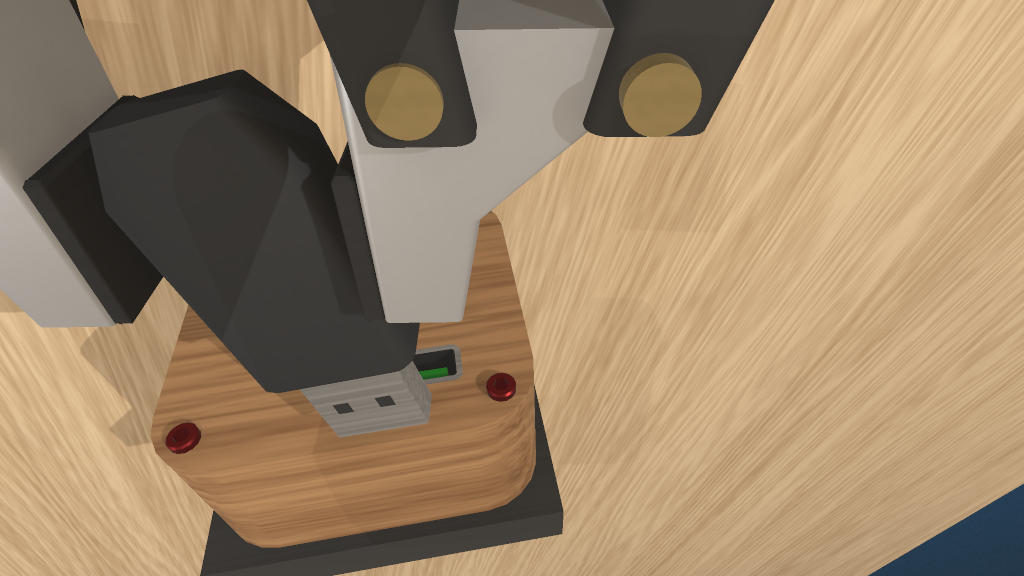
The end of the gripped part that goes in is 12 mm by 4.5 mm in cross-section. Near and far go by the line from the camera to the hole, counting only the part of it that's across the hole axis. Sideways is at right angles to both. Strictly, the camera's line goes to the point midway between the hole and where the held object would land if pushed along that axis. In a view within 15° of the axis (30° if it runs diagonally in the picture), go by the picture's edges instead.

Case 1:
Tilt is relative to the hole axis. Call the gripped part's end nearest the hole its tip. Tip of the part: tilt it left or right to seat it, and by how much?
Left by 10°

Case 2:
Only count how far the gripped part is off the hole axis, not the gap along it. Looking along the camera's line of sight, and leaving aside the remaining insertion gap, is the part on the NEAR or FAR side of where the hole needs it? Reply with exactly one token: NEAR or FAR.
NEAR

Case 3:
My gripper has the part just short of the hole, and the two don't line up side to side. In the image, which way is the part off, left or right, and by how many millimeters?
Left, 5.5 mm

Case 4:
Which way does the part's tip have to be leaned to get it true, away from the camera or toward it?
Away

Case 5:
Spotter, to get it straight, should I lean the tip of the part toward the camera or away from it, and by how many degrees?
Away from the camera, 8°

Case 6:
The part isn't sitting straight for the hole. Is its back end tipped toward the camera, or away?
Away

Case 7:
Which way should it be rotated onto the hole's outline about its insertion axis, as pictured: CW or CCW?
CCW
